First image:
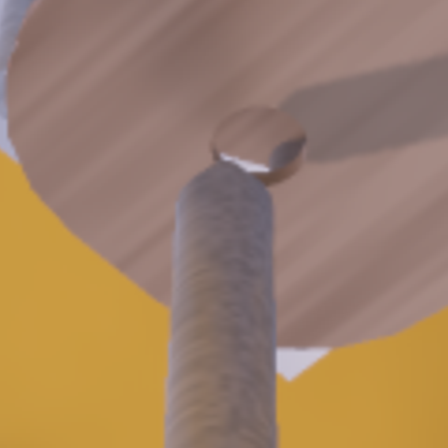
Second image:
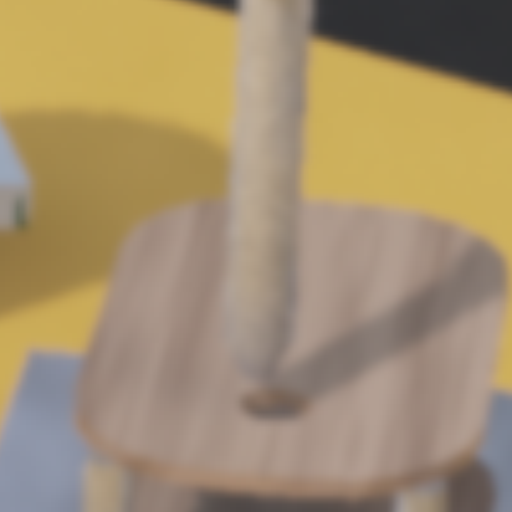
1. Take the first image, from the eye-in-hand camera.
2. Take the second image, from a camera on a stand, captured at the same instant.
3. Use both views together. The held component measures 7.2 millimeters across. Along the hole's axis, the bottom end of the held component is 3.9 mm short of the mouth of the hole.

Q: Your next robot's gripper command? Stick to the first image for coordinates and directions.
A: Move the held component 3 mm to the right. Then push it straight in.
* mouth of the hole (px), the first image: (259, 147)
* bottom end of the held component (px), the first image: (225, 175)
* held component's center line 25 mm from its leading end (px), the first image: (221, 392)
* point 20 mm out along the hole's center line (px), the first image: (260, 308)
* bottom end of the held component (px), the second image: (257, 375)
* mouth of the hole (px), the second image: (275, 404)
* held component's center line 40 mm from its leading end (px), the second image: (275, 13)
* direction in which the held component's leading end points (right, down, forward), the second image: [-0.05, 0.95, 0.30]
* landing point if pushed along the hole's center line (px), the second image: (255, 410)
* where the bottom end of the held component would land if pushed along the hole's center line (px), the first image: (226, 145)
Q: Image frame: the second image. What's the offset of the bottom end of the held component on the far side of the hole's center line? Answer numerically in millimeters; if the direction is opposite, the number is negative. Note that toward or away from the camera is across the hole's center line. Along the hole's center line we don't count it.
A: -2
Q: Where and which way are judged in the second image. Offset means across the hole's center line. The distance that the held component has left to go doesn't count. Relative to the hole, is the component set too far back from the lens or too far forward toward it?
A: Too far forward toward the lens, 2 mm.
